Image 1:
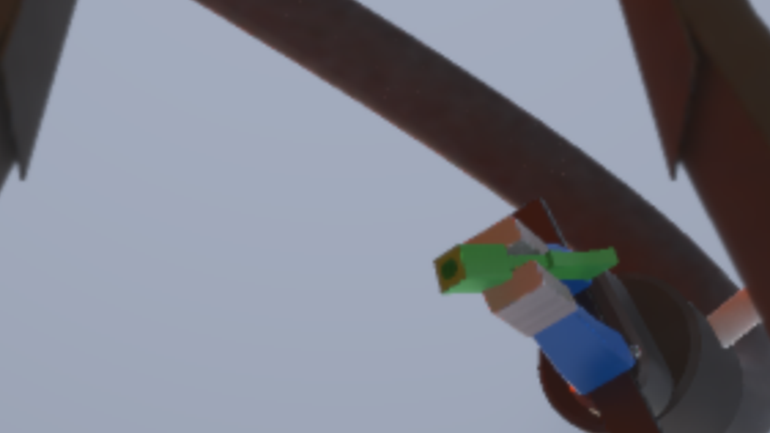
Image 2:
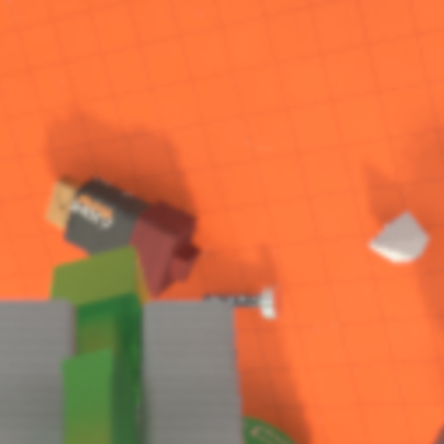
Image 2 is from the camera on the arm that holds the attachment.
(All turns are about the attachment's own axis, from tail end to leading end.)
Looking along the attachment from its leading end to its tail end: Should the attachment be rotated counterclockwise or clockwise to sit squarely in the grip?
Counterclockwise
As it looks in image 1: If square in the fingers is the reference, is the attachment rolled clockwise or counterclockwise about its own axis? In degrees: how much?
Clockwise, 15°
